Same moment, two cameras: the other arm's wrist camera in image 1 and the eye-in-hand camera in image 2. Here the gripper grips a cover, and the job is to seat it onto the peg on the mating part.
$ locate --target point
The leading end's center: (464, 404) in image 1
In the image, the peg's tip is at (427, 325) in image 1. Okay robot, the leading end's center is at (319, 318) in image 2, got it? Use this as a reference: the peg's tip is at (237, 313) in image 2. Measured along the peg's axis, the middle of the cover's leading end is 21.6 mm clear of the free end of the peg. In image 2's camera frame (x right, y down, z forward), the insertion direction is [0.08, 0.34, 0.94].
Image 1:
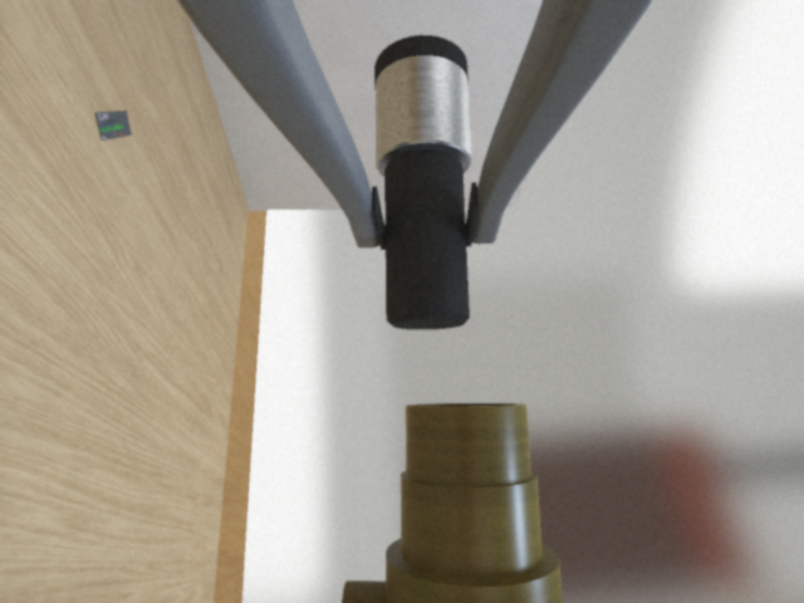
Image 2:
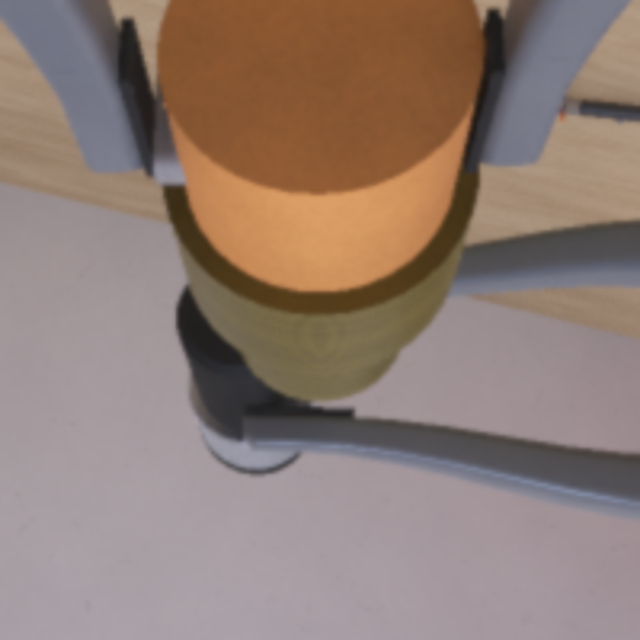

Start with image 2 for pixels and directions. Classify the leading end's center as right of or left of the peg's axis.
right

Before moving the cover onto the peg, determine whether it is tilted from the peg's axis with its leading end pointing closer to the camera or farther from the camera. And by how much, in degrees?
0°

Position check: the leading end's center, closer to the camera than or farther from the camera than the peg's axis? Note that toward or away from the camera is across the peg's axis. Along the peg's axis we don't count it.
closer

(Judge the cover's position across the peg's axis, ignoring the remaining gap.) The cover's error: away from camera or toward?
Toward the camera.
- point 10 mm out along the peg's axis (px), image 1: (428, 360)
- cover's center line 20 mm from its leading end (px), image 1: (468, 492)
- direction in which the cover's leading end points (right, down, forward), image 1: [-0.01, -0.98, 0.18]
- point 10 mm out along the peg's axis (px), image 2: (233, 295)
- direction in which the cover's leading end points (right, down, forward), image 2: [0.08, 0.34, 0.94]
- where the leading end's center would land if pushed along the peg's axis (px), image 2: (319, 355)
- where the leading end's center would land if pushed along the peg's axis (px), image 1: (461, 315)
